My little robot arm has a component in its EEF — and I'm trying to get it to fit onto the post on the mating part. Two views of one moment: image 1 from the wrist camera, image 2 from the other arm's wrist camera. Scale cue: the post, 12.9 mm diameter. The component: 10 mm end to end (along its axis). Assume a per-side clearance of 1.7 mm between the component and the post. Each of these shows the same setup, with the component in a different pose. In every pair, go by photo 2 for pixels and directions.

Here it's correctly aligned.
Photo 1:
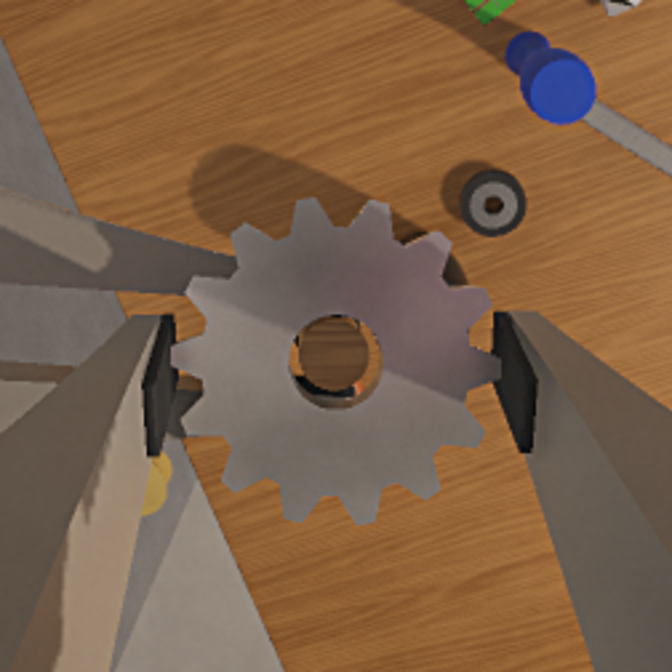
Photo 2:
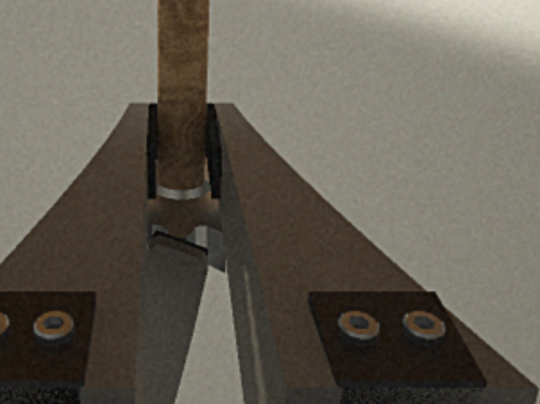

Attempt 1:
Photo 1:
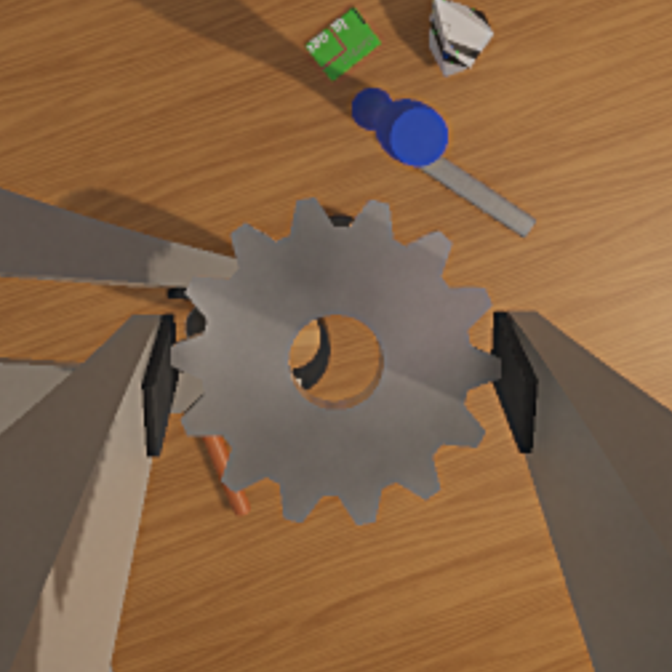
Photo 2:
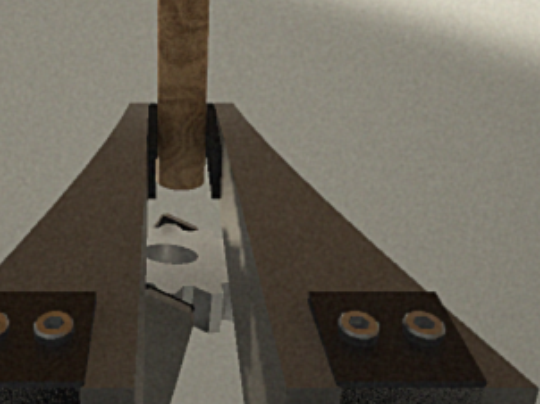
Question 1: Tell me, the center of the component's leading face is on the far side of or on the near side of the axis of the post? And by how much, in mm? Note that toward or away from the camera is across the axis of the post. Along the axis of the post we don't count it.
3.9 mm to the far side
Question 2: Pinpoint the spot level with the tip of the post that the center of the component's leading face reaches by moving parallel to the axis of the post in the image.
(170, 173)
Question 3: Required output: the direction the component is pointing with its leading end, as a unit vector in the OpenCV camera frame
[0.09, -0.99, -0.10]
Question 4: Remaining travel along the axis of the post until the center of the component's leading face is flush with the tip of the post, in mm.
24.4 mm

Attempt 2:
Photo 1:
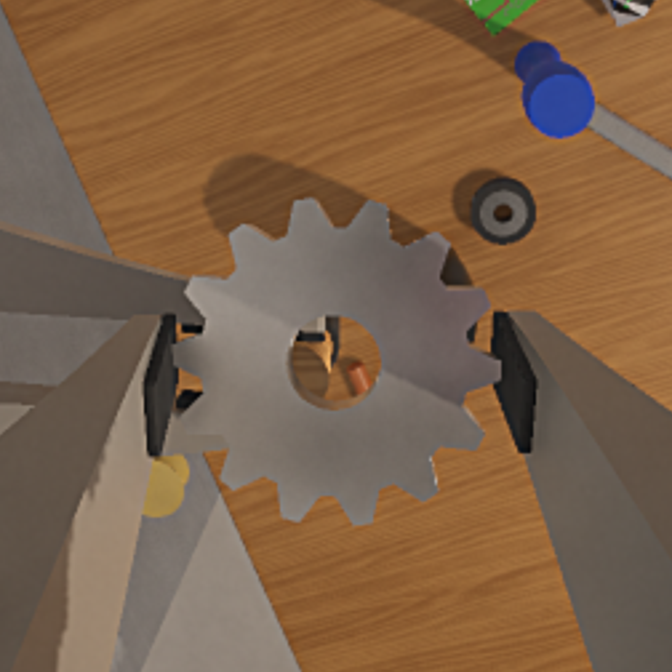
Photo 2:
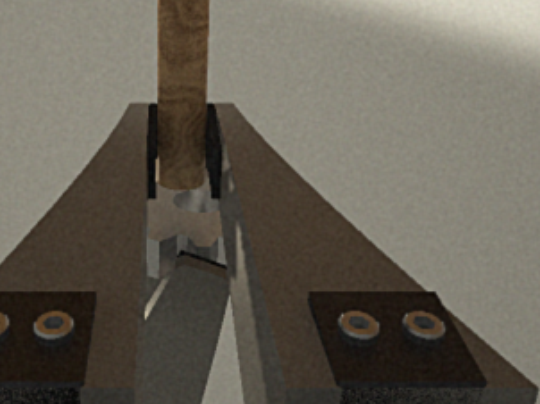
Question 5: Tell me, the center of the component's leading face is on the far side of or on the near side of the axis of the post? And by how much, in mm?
7.7 mm to the far side
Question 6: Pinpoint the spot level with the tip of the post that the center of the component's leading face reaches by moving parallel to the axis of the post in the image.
(201, 169)
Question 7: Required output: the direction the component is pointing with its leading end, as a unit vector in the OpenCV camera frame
[0.02, -0.97, -0.23]
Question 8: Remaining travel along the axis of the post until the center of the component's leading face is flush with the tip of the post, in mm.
9.6 mm

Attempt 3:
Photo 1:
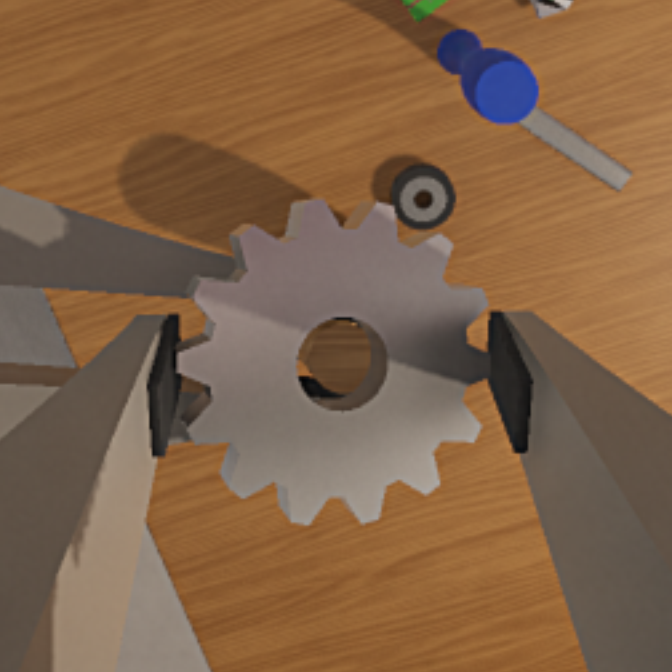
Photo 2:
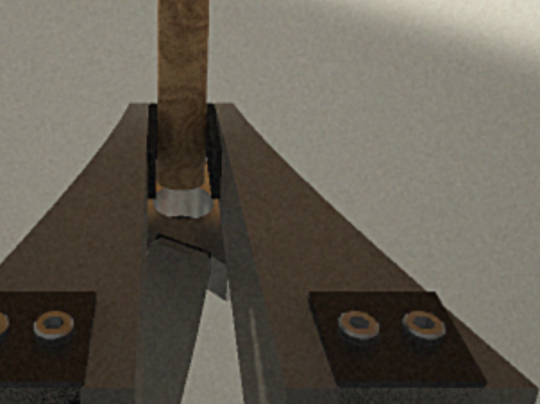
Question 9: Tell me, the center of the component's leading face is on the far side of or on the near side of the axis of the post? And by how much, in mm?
3.7 mm to the near side
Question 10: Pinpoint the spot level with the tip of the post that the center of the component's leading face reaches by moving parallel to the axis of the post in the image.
(183, 186)
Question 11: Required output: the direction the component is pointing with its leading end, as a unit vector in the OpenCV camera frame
[0.02, -0.92, -0.40]
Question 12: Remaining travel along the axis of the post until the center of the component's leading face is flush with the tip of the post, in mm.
4.4 mm
